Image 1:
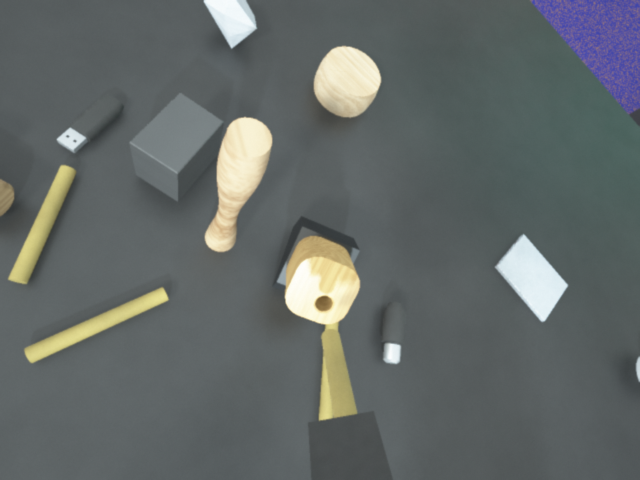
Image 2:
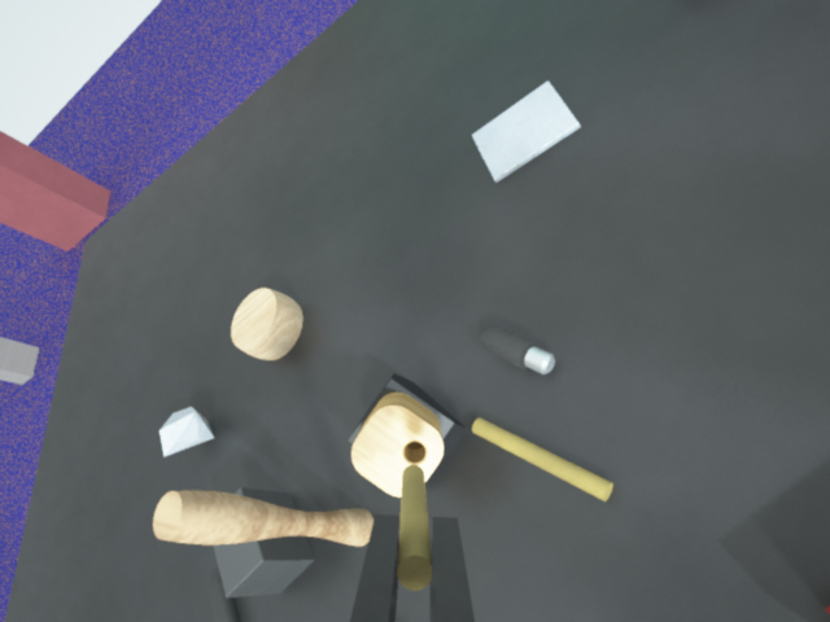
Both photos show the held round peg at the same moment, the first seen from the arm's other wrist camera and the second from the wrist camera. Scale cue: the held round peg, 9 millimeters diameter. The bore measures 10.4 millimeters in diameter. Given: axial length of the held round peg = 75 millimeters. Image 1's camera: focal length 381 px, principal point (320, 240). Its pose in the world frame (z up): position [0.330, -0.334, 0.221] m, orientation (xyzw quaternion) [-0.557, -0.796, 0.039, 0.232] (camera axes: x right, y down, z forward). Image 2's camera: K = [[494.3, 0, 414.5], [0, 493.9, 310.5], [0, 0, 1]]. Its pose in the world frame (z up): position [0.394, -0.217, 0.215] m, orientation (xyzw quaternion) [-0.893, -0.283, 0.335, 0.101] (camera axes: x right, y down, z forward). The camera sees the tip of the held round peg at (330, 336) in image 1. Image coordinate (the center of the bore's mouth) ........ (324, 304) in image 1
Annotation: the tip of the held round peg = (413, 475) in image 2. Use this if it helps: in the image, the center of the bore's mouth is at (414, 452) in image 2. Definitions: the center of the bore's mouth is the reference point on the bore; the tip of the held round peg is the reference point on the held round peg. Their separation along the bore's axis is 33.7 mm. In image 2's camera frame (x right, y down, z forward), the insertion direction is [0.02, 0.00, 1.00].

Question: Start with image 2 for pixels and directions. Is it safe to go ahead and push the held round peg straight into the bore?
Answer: Yes. It's lined up and straight, so push it straight in.

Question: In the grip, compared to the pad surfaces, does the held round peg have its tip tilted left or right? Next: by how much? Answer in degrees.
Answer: Left, 1°

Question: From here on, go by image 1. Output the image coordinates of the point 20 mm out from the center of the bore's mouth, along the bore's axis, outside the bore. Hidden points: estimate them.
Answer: (327, 322)

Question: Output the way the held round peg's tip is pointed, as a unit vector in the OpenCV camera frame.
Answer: [-0.08, -0.34, 0.94]

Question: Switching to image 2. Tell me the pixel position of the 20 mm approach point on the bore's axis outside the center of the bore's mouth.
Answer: (413, 466)

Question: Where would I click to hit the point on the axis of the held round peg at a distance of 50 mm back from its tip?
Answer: (414, 529)

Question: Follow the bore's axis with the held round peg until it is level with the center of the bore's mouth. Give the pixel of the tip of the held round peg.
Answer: (414, 451)

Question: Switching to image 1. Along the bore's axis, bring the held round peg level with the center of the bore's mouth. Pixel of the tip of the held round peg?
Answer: (324, 304)
